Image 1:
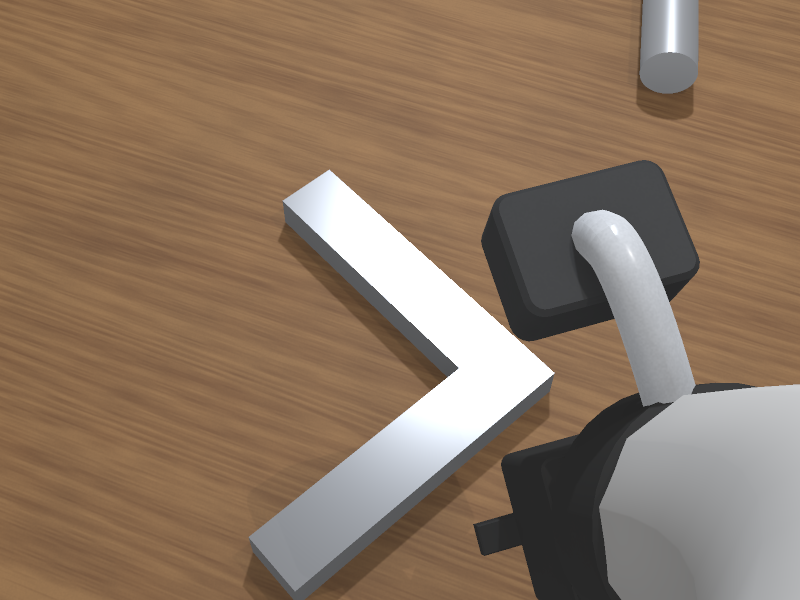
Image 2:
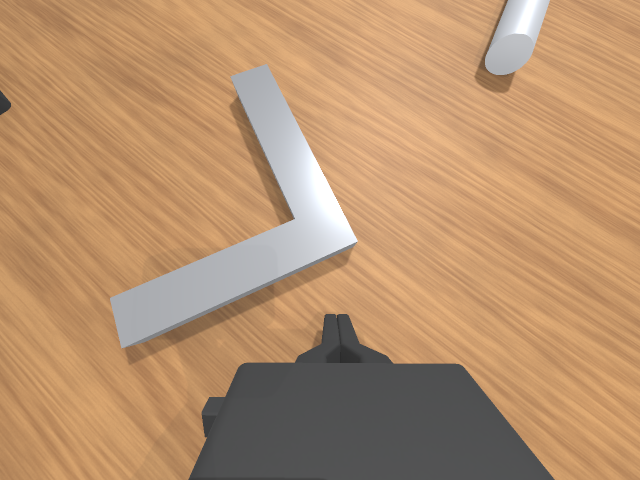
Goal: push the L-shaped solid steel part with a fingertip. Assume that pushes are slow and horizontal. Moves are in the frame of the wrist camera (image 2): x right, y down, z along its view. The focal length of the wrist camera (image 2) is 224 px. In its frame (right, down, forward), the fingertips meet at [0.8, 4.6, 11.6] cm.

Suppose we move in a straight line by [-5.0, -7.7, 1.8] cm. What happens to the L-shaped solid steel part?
It slides along with almost no turn.

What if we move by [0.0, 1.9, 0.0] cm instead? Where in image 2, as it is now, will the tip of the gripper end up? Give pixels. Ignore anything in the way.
[336, 365]

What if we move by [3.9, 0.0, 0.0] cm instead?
[411, 328]
